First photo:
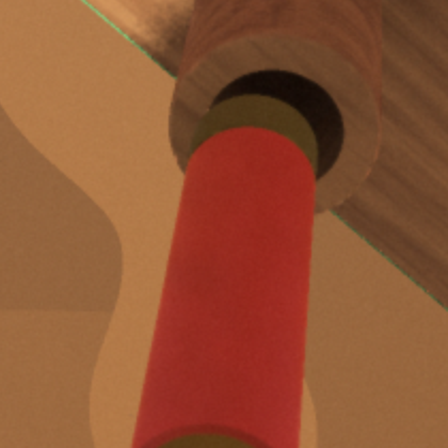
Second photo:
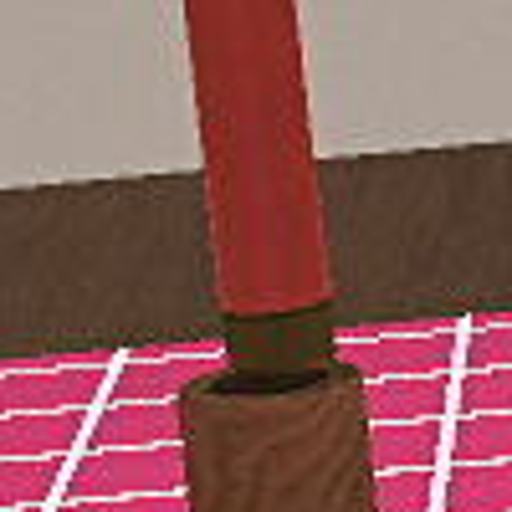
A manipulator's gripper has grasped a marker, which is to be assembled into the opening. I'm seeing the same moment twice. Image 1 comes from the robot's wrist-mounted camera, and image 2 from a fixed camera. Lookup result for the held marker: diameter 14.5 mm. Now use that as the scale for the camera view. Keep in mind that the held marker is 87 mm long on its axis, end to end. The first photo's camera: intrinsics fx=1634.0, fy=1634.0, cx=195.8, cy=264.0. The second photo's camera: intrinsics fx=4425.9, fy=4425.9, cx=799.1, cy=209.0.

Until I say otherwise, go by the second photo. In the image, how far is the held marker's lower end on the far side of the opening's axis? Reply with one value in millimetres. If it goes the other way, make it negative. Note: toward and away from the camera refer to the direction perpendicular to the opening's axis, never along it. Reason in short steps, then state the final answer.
The second photo: leading end at (283, 363), opening at (268, 380)
The first photo: leading end at (254, 147), opening at (274, 132)
Let g be the gap along the axis, d the offset away from the second photo's camera, and s the offset to the right in the second photo
s ≈ 2.2 mm
In the second photo it looks 2.0 mm out along the axis: 0.97 g + 0.23 d = 2.0
In the first photo it looks -2.0 mm across the axis (right is positive): 0.65 d - 0.76 s = -2.0
Solving: g = 2.2 mm, d = -0.5 mm
Final answer: -0.5
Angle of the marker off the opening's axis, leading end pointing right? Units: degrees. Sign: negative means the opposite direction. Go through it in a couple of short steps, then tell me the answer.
Leading end at (283, 363)
30 mm back along its center line: (256, 142)
If it were straight, that would be at (257, 142)
The difference has a component of 1.0 px left
At about 7.69 px/mm, that's 1.0 / 7.69 = 0.1 mm
Its back end leans asin(0.1 / 30) = 0° that way
Final answer: 0
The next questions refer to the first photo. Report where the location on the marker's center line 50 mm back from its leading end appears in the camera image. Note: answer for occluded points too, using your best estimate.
(219, 416)
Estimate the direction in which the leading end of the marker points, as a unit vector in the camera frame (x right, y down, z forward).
[0.09, -0.54, 0.84]
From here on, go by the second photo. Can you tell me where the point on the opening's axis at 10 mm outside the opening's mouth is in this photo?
(260, 307)
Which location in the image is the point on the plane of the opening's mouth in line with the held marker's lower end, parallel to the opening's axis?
(285, 379)
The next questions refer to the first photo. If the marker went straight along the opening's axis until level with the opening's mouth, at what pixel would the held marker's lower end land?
(255, 138)
